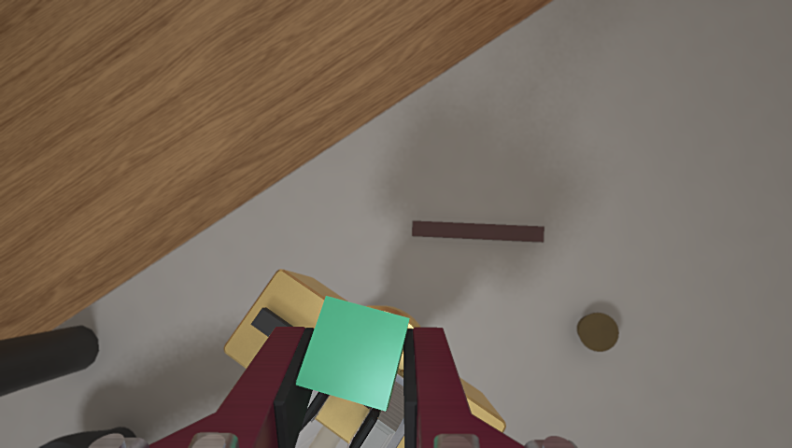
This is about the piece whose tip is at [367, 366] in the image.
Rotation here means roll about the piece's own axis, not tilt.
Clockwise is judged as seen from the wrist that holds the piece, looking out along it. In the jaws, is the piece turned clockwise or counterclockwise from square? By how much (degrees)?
Clockwise, 15 deg

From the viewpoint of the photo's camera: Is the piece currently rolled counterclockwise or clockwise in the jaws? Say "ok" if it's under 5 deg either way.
Clockwise

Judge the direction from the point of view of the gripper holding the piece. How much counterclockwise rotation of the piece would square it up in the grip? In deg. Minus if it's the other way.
15
